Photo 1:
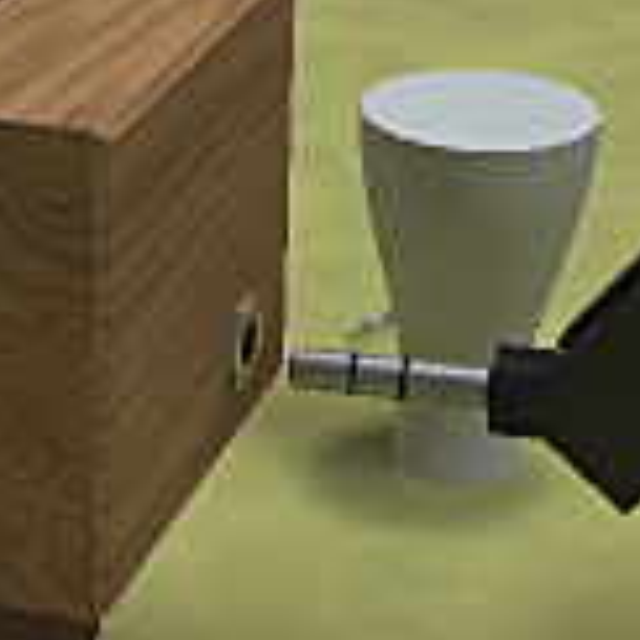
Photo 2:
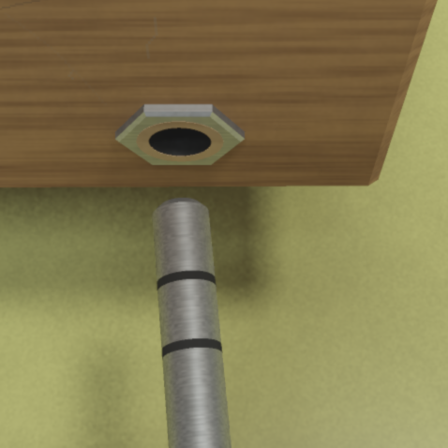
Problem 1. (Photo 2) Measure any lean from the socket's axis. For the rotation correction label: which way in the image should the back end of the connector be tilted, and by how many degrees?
Left, 5.1°

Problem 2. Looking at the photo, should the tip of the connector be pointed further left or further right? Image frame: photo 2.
It should be pointed further right.

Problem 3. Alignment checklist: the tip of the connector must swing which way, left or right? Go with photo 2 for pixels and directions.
right

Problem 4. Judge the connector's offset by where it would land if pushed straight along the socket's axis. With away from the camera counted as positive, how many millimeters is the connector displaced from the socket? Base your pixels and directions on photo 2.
2.8 mm

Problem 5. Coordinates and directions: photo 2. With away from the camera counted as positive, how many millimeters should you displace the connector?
-2.8 mm
